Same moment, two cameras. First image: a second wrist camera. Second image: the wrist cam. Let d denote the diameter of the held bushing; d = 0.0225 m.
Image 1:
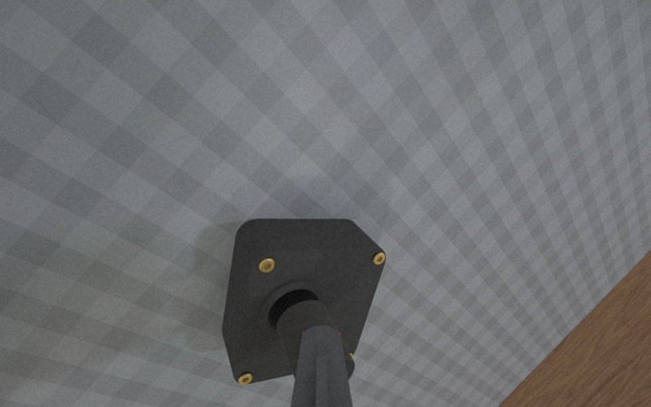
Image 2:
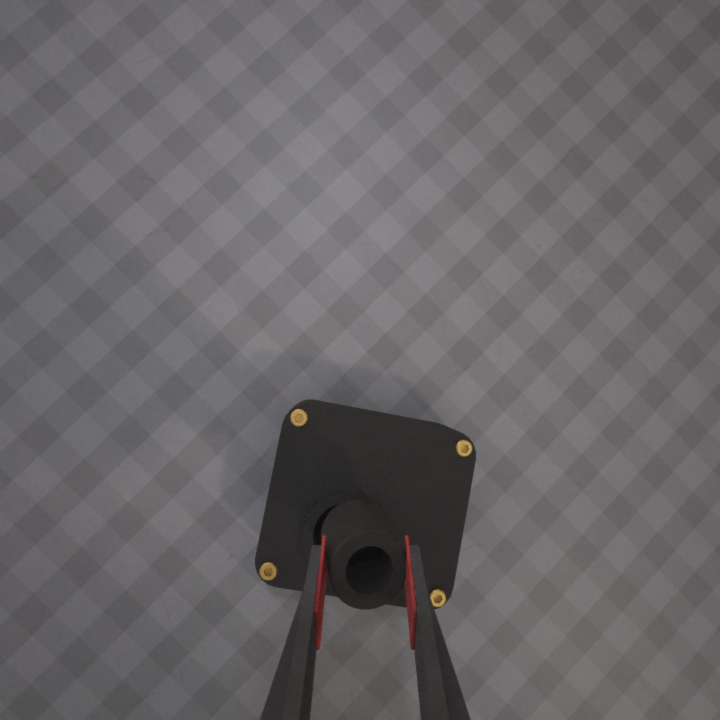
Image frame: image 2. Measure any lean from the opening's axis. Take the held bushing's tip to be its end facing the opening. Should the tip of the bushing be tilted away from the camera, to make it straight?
Yes
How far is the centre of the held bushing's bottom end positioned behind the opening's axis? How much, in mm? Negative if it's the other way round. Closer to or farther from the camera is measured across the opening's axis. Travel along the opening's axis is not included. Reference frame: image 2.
-1.9
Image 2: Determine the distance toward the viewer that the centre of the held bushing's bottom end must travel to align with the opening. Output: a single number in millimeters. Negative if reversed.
-1.9
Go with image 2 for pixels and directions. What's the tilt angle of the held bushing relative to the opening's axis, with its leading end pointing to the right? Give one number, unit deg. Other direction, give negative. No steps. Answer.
-5.1
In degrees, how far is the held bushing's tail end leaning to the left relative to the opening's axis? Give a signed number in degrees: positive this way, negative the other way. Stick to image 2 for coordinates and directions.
-5.1
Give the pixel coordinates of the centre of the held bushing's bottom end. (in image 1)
(302,319)
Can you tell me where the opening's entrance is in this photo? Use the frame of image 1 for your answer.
(294,311)
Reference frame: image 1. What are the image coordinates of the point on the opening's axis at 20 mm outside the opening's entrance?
(312,345)
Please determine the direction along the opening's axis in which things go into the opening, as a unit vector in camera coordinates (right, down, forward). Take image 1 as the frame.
[-0.41, -0.42, 0.81]
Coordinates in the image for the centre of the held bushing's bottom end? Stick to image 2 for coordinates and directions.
(354,533)
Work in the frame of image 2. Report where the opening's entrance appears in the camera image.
(346,536)
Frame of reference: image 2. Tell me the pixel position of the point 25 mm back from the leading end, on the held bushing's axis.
(367,565)
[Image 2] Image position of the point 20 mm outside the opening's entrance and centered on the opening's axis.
(349,559)
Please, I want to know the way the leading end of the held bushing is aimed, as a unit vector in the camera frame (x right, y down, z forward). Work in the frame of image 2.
[-0.18, 0.01, 0.98]
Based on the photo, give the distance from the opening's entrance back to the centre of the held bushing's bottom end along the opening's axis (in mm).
3.6 mm
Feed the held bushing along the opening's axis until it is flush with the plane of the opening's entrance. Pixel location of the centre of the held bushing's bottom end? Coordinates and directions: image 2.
(353,529)
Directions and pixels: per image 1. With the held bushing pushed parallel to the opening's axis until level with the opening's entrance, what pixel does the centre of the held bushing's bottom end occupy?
(299,314)
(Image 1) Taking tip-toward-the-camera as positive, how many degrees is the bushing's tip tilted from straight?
4.4 degrees
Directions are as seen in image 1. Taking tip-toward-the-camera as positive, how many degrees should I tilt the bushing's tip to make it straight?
-4.4 degrees
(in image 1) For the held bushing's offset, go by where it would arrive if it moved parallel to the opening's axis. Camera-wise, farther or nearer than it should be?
Farther
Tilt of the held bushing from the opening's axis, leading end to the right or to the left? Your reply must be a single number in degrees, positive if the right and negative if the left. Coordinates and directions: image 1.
3.5
